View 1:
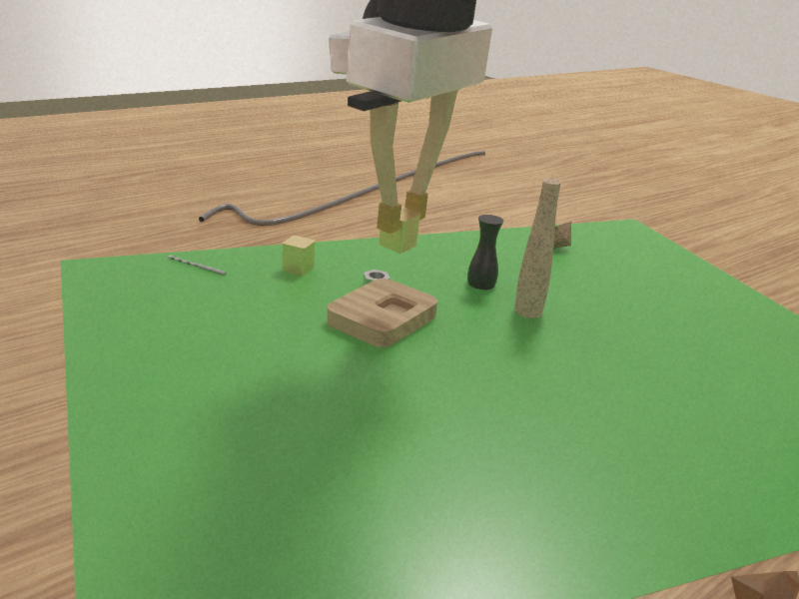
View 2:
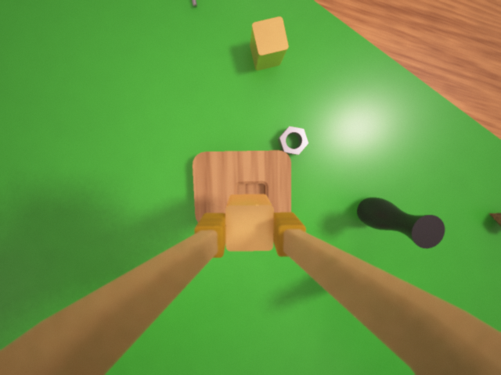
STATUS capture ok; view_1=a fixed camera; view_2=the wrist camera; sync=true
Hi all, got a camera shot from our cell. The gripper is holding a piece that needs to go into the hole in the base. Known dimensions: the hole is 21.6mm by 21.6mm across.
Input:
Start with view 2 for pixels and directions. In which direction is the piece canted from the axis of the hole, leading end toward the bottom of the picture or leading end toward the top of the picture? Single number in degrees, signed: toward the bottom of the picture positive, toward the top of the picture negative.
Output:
-3
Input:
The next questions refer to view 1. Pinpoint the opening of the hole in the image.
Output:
(396, 303)
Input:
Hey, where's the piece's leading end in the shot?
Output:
(397, 244)
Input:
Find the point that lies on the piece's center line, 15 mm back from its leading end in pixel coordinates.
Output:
(399, 225)
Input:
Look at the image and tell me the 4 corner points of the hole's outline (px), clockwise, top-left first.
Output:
(375, 303), (392, 294), (416, 303), (399, 313)
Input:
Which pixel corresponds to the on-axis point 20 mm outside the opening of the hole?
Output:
(398, 279)
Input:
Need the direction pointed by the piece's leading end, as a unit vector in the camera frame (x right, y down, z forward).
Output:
[-0.10, 0.86, 0.49]
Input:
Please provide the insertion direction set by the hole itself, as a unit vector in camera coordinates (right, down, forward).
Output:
[-0.09, 0.89, 0.45]
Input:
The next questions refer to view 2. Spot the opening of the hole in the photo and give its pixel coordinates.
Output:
(251, 198)
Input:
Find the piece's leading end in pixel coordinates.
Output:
(248, 212)
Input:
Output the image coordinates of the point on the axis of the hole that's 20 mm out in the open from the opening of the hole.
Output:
(253, 203)
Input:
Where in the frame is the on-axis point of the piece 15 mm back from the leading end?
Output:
(249, 221)
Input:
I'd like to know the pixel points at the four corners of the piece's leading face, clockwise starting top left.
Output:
(228, 194), (267, 194), (267, 230), (229, 231)
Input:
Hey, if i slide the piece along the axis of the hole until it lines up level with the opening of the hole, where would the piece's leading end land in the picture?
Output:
(244, 198)
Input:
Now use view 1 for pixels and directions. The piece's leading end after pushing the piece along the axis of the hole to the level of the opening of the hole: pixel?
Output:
(391, 305)
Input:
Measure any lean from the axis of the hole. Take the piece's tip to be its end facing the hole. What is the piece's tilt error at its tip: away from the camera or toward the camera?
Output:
The tip is off by 3° away from the camera.
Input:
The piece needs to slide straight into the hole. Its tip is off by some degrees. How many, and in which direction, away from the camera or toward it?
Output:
3 degrees, away from the camera.
